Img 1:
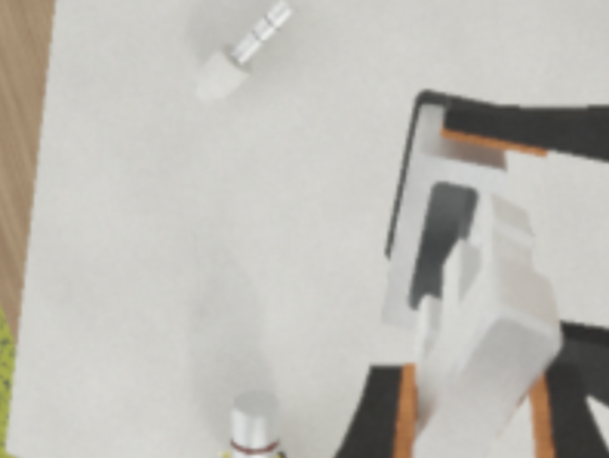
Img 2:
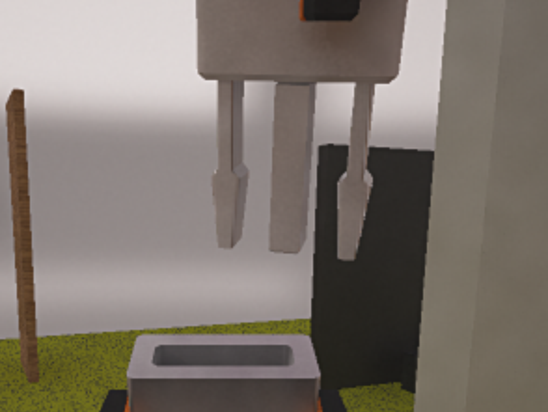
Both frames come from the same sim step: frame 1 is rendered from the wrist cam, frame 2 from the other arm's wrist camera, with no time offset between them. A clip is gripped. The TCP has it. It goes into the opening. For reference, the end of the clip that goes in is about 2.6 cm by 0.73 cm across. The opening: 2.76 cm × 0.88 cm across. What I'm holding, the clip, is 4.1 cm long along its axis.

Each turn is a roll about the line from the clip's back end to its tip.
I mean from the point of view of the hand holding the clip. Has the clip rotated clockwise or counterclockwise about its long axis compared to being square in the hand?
clockwise
